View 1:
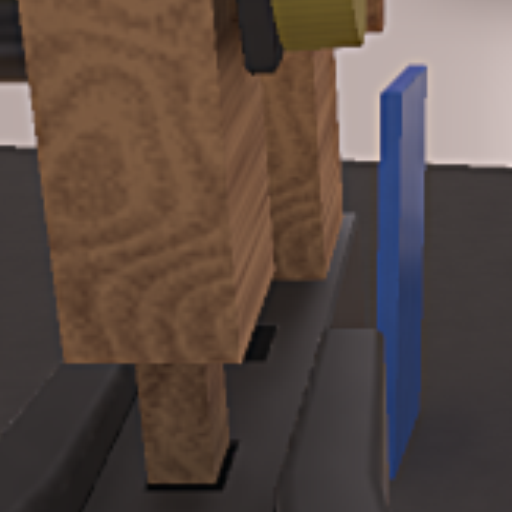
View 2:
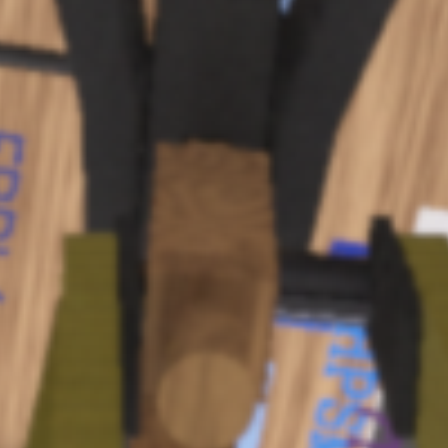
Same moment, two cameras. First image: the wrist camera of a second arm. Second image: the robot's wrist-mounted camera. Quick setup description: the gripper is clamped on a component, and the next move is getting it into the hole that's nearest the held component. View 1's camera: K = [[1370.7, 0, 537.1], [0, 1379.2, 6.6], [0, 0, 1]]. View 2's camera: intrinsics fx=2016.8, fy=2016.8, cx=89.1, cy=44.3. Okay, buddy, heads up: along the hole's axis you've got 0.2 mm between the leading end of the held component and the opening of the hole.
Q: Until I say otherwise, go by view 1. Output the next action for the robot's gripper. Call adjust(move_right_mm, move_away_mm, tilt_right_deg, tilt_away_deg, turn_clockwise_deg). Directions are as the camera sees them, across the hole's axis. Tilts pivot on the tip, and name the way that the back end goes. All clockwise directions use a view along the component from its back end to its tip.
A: adjust(0.2, 0.0, 0, 0, 0)

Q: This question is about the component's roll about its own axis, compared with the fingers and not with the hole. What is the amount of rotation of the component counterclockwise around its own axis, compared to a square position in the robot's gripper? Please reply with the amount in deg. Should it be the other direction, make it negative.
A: -4

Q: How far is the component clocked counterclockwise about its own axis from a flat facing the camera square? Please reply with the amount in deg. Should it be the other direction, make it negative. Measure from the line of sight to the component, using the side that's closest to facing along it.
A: -17

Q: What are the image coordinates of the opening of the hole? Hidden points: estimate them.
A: x=192, y=464

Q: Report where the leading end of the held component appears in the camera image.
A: x=190, y=463

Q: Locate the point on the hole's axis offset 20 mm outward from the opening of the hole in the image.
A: x=168, y=210

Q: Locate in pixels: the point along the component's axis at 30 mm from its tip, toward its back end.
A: x=151, y=67

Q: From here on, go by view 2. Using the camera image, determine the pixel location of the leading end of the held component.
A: x=207, y=162

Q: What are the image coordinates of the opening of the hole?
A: x=206, y=162

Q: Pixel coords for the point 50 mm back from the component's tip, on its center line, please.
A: x=207, y=357

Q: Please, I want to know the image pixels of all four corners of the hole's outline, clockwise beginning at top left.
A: x=184, y=137, x=232, y=141, x=227, y=187, x=180, y=182

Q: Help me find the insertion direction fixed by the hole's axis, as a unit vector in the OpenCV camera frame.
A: [0.06, -0.28, 0.96]

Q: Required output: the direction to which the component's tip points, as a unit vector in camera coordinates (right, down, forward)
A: [0.06, -0.28, 0.96]

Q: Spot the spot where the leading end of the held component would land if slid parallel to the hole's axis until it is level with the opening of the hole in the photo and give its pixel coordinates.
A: x=207, y=162

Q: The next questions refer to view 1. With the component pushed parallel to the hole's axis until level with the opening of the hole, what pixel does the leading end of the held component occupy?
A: x=190, y=465

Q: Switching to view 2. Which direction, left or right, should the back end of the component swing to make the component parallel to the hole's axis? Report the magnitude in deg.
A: 0°
